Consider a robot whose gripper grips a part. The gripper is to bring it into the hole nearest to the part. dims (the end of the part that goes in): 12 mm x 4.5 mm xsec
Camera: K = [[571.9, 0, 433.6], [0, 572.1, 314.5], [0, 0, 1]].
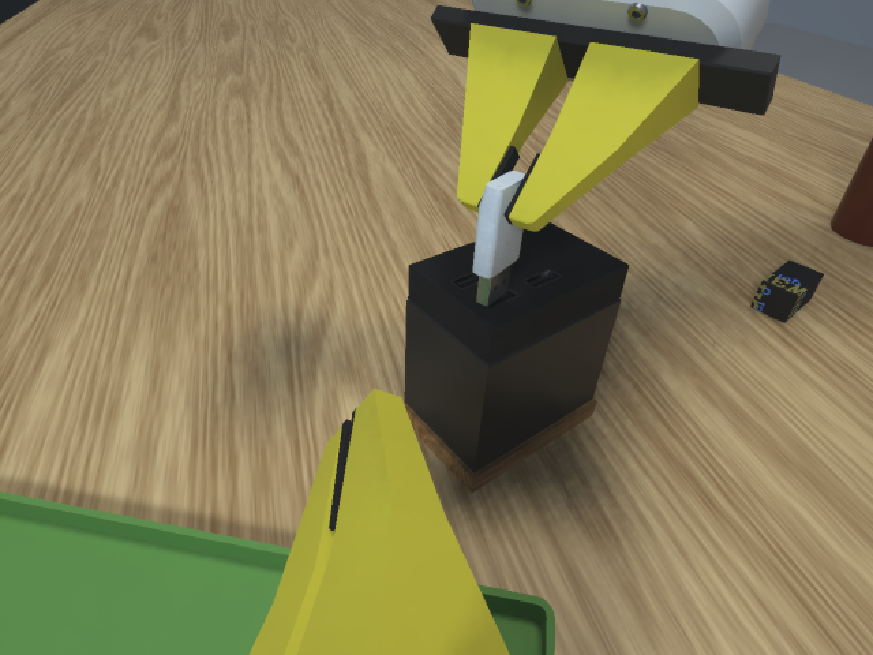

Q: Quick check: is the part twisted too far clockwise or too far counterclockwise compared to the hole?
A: counterclockwise
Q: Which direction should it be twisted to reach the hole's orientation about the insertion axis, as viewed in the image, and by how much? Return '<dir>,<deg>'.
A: clockwise,15
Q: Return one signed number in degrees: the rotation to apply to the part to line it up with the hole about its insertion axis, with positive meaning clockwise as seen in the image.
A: 15
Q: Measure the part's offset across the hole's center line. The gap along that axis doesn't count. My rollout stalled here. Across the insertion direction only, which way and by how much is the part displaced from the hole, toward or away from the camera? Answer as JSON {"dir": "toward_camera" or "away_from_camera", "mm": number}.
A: {"dir": "toward_camera", "mm": 2.1}
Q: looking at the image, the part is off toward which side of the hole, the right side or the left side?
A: the left side
